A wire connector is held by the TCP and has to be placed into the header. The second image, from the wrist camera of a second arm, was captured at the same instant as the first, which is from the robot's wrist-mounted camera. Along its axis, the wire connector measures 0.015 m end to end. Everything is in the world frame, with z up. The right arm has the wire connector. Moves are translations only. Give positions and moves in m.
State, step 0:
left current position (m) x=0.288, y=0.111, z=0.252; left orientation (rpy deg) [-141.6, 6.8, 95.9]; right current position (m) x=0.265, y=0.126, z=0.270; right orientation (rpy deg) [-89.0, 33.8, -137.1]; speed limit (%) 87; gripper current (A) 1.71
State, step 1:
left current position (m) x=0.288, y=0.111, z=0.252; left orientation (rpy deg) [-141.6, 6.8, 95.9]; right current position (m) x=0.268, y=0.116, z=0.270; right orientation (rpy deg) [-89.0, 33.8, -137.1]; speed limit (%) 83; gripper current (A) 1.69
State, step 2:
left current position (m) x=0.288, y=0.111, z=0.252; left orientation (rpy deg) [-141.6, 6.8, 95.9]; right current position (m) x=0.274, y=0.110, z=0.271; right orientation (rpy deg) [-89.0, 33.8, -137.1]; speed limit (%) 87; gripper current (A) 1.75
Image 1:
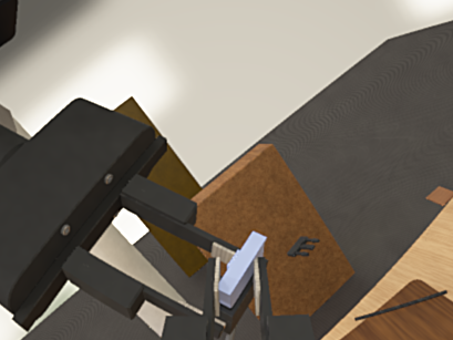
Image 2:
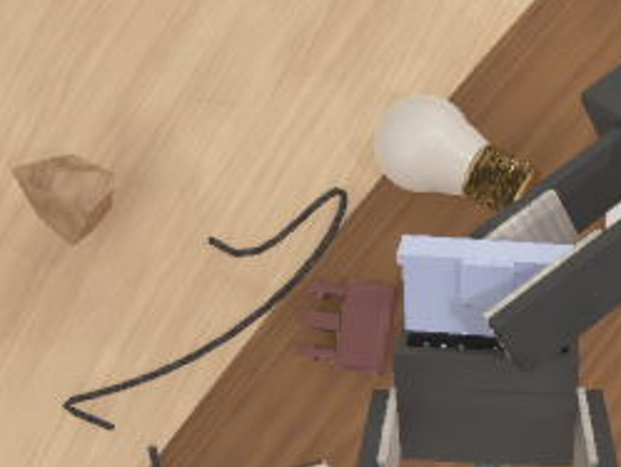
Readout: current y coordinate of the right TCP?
0.110

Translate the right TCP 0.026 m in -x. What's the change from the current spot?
x=-0.026, y=0.000, z=0.000
